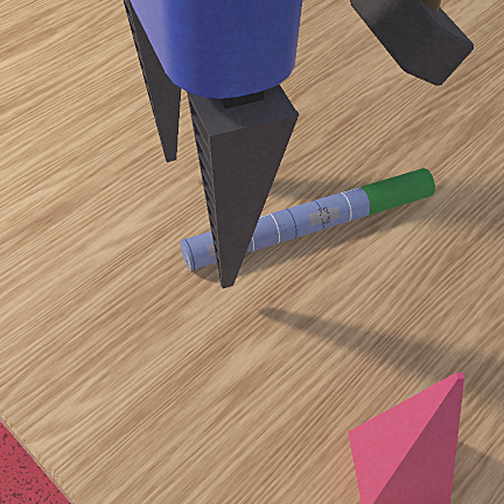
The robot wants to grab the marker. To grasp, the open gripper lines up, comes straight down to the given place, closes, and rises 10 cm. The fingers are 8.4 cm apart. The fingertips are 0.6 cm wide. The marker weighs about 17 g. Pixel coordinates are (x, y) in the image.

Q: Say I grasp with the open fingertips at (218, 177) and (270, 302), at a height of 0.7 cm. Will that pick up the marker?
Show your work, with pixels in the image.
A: Way in: clear.
The fingers overlap it by 0.9 cm from their tips.
Width at the pads: 1.5 cm
Once gripped, the pads press on it head-on.
Weight: about 17 g
Center of mass: (312, 216), 3.9 cm horizontally from the middle of where it's gripped
The pads can hold that.
Answer: Yes
